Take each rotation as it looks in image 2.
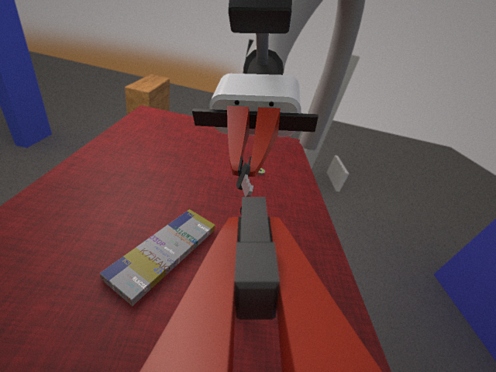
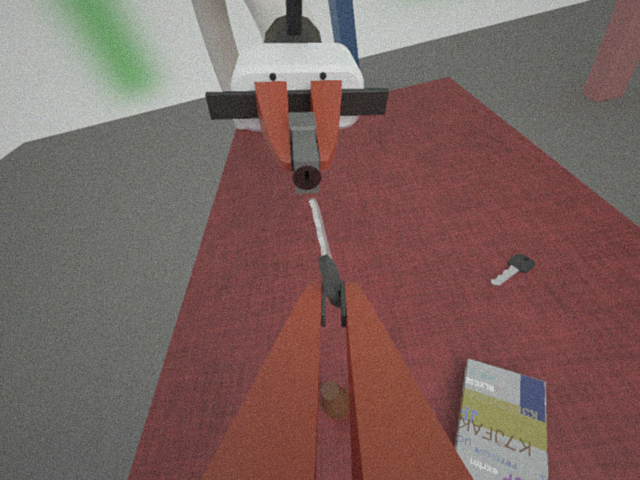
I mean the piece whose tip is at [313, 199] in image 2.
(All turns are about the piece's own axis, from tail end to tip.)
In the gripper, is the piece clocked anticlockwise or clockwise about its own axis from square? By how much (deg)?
anticlockwise, 19 deg
